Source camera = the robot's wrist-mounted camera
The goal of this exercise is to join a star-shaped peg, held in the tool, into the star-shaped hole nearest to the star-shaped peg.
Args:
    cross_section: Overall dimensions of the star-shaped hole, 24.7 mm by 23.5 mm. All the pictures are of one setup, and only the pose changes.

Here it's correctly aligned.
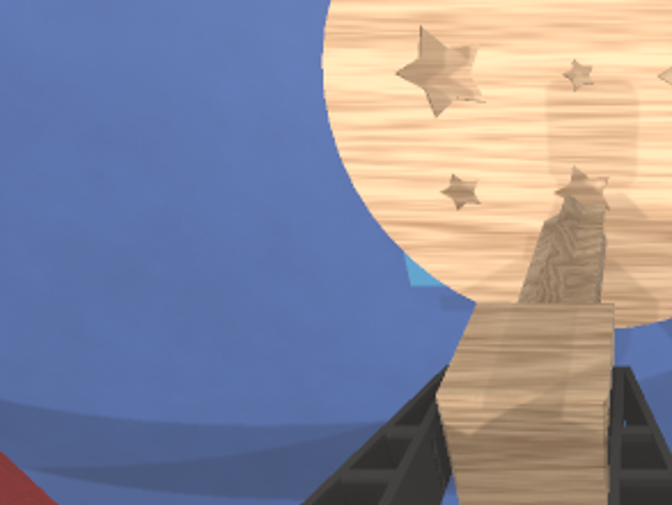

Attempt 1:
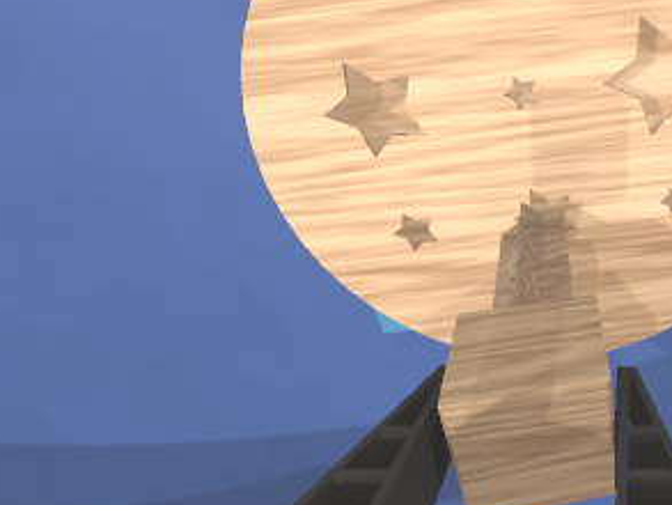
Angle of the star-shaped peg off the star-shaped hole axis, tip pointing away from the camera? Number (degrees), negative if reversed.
+3
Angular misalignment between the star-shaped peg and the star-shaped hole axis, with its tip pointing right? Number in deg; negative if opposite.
-6
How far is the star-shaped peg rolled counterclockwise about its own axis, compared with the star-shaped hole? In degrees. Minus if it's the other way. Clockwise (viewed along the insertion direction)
-3
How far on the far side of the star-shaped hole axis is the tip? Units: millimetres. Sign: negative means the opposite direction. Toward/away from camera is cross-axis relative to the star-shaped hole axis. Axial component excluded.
+1
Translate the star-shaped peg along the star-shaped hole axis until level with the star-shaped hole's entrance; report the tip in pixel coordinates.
(539, 216)

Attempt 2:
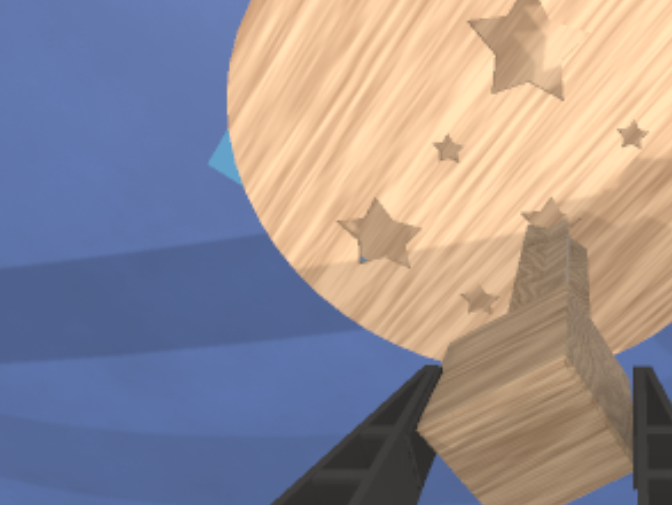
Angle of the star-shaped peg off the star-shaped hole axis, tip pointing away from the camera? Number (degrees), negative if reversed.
+8
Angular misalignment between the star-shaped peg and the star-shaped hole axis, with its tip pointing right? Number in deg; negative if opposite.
-4
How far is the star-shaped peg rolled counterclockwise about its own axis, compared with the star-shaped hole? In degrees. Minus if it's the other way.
-22
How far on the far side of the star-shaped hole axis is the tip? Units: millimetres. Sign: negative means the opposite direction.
-2
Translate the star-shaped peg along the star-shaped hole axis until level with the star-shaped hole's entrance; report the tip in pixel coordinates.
(559, 223)

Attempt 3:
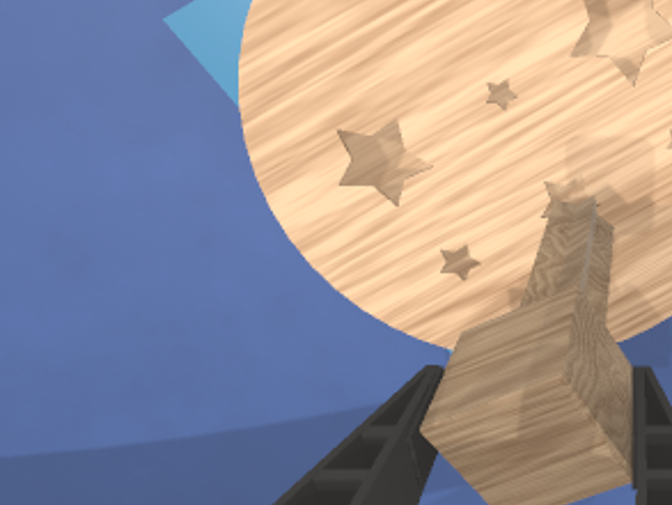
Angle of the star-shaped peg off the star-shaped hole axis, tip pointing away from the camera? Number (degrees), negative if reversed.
-5
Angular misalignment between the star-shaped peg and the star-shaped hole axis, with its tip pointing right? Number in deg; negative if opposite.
+9
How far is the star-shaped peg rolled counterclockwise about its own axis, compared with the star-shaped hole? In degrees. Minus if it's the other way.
-1
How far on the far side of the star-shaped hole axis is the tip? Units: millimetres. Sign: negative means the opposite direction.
+2
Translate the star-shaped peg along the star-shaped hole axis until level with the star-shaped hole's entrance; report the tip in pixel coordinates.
(577, 205)

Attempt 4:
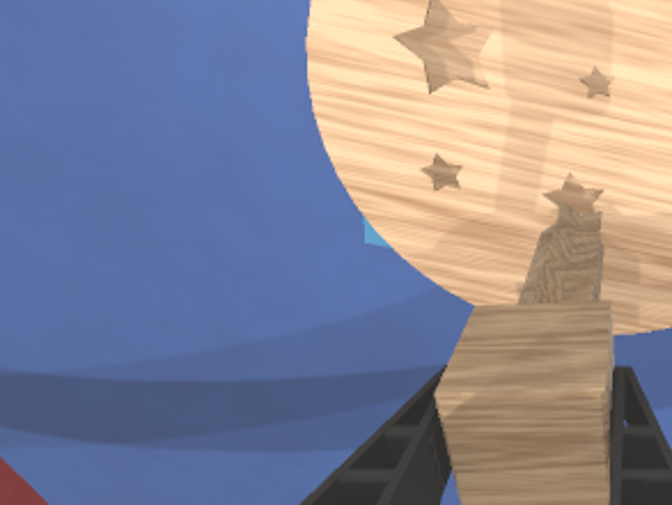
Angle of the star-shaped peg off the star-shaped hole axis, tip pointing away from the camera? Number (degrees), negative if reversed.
+8
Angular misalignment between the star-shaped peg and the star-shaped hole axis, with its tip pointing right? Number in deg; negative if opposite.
0
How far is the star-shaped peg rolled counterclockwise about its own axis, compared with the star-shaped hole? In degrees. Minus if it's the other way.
+15
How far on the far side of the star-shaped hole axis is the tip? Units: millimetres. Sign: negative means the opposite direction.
+4
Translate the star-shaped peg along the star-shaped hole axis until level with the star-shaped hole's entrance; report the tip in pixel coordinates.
(579, 211)

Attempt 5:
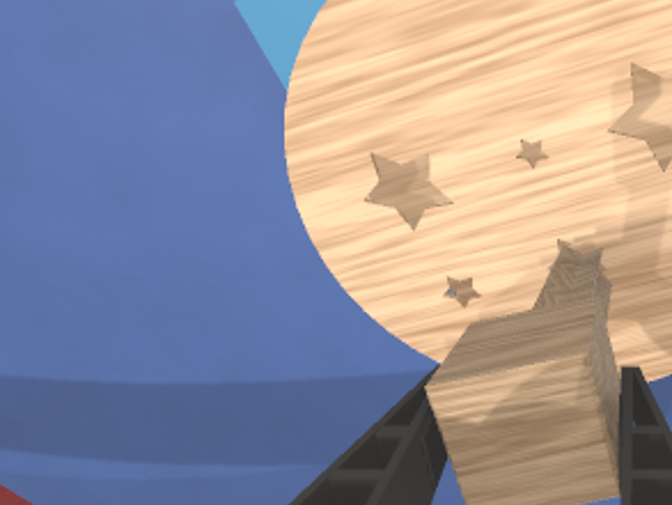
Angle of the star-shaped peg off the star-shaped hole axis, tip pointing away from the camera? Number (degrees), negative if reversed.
+14
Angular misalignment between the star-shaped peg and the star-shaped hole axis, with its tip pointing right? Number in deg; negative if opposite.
+3
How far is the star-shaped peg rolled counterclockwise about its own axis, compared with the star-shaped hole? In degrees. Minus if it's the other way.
-4
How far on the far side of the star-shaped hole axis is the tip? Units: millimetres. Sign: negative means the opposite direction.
-3
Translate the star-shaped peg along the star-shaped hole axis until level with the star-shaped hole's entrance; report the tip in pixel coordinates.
(583, 256)

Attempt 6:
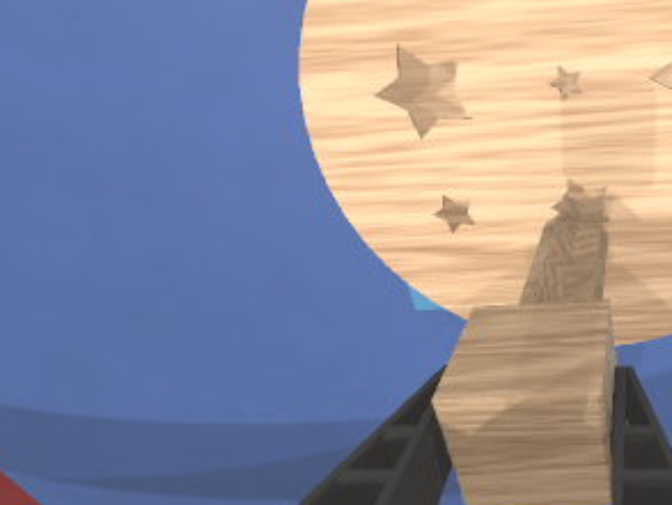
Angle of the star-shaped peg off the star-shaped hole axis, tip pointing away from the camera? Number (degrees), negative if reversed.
0
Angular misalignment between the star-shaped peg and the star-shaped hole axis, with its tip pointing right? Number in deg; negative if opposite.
0
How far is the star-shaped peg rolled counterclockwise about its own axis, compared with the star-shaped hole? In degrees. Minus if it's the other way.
0
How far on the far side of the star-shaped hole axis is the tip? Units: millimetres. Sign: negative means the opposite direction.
0
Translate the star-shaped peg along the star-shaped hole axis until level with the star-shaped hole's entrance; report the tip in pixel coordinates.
(582, 206)

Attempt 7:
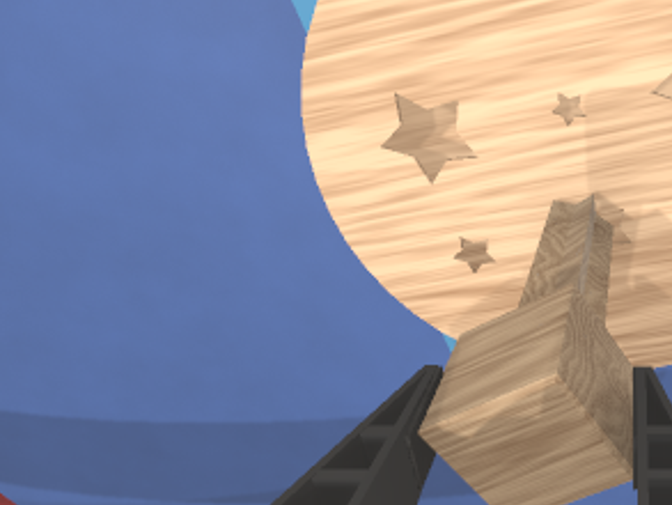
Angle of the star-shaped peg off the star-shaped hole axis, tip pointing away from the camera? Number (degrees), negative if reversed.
-1
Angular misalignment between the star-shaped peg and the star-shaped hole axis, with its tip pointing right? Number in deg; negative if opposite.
0
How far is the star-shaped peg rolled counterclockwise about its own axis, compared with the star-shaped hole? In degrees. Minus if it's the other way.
+16
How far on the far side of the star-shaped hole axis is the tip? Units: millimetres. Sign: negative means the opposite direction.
-4
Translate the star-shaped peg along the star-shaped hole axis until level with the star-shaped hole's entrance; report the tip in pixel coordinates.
(580, 217)
